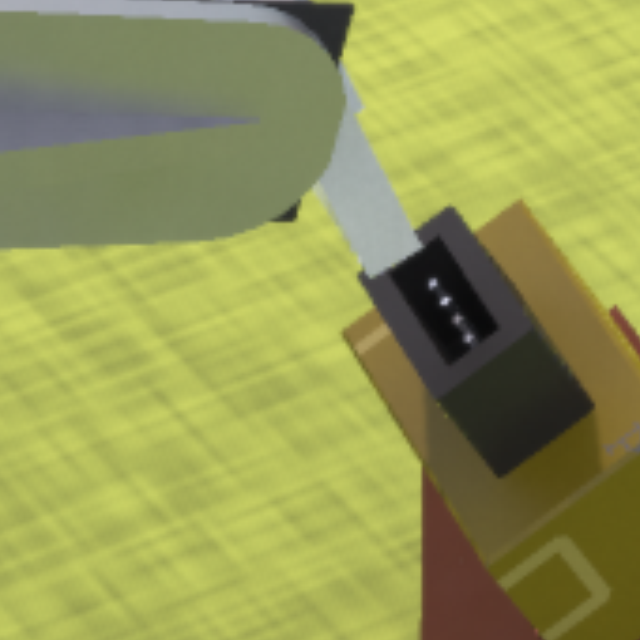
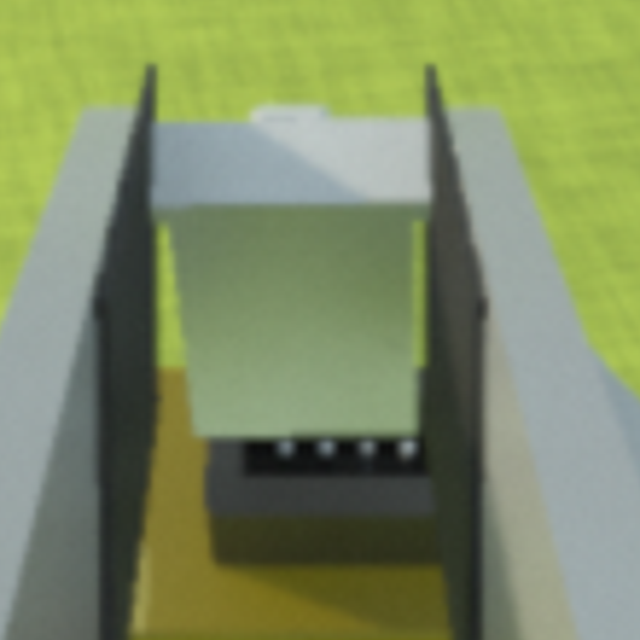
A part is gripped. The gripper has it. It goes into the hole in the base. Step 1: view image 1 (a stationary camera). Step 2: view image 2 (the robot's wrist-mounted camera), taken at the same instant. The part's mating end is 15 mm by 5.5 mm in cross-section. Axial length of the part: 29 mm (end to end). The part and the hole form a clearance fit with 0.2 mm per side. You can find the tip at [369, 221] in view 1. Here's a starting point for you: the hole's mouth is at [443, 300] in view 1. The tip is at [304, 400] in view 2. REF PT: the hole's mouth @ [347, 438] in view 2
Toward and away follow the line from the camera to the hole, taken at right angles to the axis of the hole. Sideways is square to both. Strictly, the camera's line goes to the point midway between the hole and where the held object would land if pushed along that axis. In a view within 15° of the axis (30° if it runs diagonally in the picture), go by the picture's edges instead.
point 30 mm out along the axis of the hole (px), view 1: [284, 99]
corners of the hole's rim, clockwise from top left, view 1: [387, 273], [439, 235], [500, 328], [448, 367]
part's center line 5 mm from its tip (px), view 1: [349, 182]
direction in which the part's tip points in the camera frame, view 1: [0.34, 0.77, 0.54]
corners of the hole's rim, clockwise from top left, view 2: [242, 400], [451, 399], [454, 477], [241, 478]
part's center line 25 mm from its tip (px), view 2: [292, 196]
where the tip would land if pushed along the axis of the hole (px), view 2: [305, 452]
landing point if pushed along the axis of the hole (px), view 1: [422, 288]

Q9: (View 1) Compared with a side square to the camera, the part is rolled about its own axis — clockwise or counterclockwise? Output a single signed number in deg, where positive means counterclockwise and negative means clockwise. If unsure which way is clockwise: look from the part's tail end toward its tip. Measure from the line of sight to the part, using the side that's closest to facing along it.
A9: 3

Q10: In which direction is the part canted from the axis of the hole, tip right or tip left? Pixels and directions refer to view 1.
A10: left

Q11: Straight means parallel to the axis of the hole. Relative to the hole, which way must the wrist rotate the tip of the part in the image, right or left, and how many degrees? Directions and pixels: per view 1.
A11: Right, 9 degrees

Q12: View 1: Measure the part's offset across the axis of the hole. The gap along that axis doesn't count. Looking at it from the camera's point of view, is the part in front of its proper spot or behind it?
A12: behind

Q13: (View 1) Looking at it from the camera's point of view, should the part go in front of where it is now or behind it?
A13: front

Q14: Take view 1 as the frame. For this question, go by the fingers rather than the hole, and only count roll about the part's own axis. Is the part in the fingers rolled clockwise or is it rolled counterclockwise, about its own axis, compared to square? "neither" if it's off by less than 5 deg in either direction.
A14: neither
